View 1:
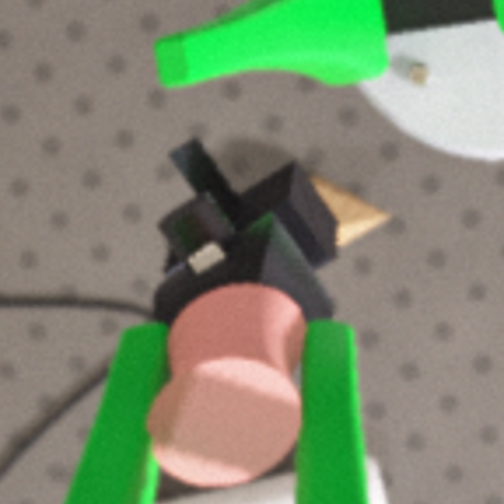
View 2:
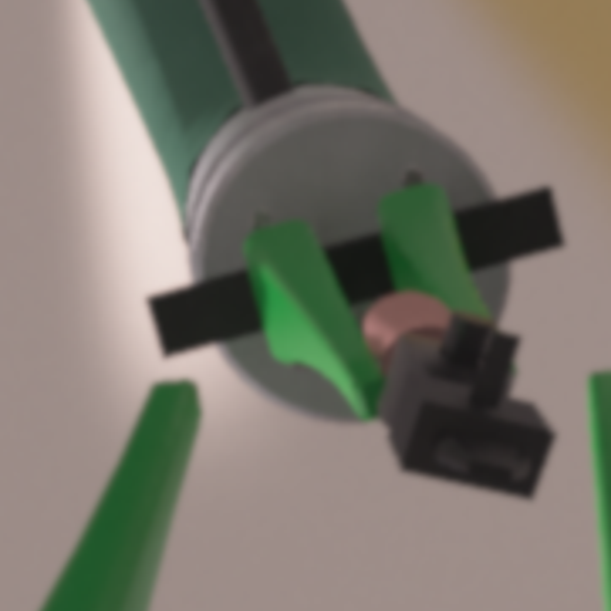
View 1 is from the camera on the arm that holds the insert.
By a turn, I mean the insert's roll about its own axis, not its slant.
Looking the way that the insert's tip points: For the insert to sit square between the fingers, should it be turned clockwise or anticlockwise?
clockwise
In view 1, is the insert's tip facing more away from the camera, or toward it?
away
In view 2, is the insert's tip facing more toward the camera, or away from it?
toward
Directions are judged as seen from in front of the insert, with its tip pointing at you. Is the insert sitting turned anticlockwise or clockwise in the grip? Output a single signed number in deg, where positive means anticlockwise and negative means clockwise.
-31.1
